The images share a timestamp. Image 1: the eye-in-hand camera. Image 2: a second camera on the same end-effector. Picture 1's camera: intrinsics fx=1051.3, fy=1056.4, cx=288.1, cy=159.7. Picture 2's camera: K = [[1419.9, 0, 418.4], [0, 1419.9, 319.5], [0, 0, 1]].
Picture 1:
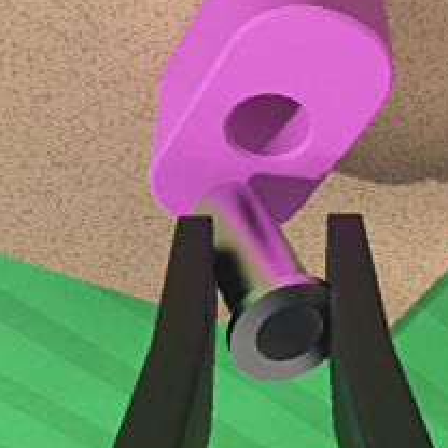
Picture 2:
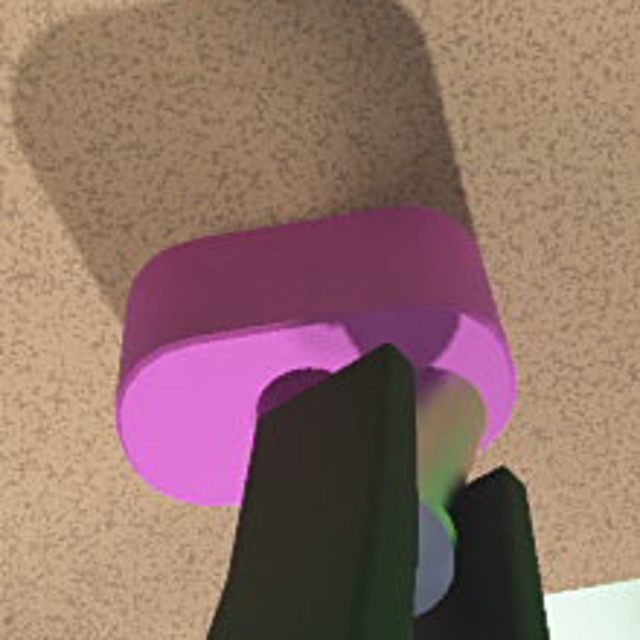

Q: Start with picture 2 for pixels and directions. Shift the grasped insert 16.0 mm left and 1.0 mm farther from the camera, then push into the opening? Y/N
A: No. Swing the grasped insert's tail end 19° right and 10° farther from the camera, pivoting on its leading end. Then make that move, and slide it straight in.

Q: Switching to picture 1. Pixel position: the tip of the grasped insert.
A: [227, 215]

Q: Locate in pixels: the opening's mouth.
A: [269, 128]

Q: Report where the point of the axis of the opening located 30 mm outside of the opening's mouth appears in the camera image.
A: [271, 271]

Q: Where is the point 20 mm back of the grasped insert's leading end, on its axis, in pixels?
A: [265, 286]

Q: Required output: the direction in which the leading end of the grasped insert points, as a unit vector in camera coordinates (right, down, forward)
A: [-0.33, -0.50, 0.80]

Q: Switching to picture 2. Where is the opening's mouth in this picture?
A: [308, 413]

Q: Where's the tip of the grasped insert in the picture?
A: [436, 414]

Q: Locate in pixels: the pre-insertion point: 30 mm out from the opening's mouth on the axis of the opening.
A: [322, 575]

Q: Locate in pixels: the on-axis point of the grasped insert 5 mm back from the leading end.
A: [427, 433]

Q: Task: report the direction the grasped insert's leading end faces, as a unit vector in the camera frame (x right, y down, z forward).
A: [0.23, -0.41, 0.88]

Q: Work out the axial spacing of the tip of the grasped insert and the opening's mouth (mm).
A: 5.4

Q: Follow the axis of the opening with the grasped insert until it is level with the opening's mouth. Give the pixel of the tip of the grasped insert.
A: [431, 389]

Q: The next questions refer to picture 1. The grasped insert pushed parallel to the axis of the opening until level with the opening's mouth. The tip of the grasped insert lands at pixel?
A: [228, 192]

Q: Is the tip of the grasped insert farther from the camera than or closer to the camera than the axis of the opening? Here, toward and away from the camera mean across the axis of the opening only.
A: Farther

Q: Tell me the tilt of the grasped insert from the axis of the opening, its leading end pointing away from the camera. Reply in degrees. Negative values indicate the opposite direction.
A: 12

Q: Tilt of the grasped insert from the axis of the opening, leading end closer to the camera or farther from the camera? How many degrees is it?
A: 12° farther
